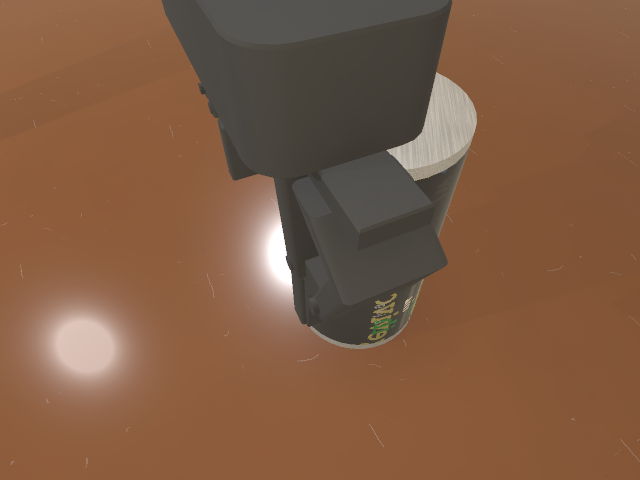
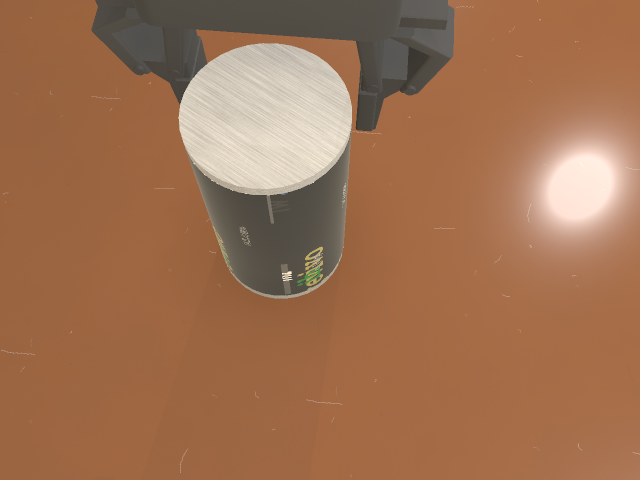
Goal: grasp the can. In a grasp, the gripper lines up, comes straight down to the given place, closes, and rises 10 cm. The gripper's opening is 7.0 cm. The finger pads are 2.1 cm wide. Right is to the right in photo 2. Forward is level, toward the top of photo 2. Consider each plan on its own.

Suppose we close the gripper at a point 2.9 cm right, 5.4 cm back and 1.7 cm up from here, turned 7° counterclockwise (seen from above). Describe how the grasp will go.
A finger hits the can on the way in.

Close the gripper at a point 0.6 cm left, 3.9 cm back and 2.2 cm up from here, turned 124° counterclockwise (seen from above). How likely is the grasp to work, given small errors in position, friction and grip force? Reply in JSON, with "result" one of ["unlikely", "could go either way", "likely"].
{"result": "could go either way"}

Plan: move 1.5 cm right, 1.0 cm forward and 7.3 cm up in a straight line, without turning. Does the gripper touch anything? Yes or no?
No

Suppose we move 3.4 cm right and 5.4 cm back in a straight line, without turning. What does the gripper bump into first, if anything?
The can

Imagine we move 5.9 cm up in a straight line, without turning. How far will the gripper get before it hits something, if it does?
All the way
